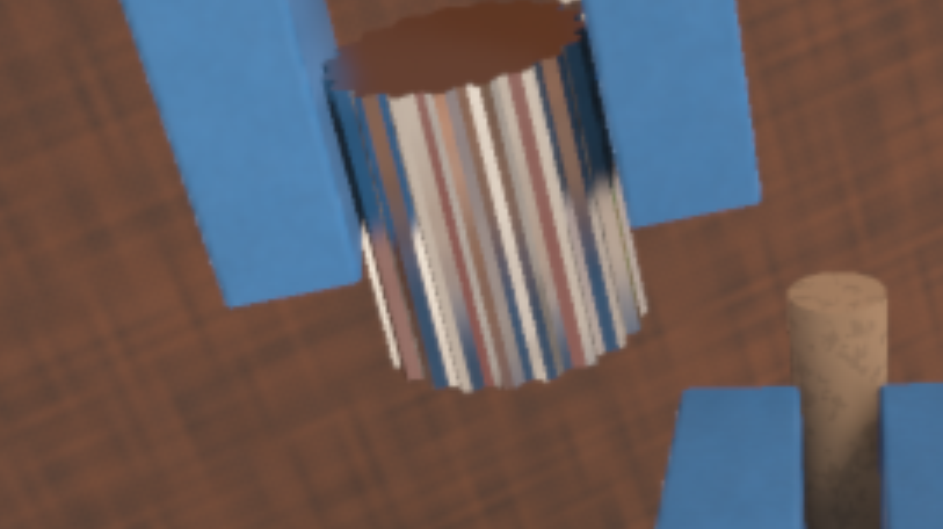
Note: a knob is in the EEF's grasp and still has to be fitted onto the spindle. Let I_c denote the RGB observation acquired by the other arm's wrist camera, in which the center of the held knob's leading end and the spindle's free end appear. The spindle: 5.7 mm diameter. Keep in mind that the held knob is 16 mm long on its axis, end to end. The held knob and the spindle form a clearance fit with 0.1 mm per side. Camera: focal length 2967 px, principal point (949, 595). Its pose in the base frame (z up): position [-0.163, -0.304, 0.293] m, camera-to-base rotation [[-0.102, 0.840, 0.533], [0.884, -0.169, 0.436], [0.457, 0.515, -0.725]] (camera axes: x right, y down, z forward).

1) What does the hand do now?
Swing the knob's rear end 8.0 degrees right, pivoting on its leading end. Shift the knob 18 mm right and 9 mm away from the camera. Then guide it straight on.
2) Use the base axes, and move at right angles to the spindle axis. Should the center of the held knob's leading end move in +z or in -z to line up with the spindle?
-z
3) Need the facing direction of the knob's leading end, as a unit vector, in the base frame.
[0.97, 0.20, 0.15]
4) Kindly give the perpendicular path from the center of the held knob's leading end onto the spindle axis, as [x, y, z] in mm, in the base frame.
[-1.3, 19.7, -1.4]
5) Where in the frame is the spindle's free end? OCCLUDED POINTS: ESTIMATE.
(837, 292)
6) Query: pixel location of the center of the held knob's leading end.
(520, 332)
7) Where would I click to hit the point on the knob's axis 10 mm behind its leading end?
(480, 161)
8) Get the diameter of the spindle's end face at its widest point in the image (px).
98
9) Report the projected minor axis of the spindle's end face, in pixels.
40
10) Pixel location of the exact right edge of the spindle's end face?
(886, 290)
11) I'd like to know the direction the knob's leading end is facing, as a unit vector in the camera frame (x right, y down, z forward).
[0.14, 0.86, 0.50]
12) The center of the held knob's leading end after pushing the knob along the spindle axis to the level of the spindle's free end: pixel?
(523, 369)
